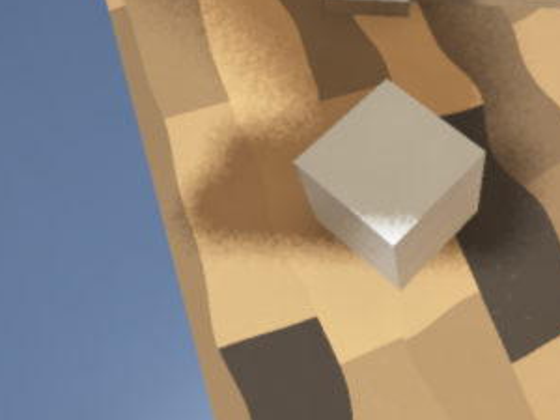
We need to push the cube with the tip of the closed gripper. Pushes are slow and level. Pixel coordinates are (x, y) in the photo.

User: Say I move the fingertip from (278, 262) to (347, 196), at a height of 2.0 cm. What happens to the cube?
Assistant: It slides, and turns clockwise by about 25° (seen from above).
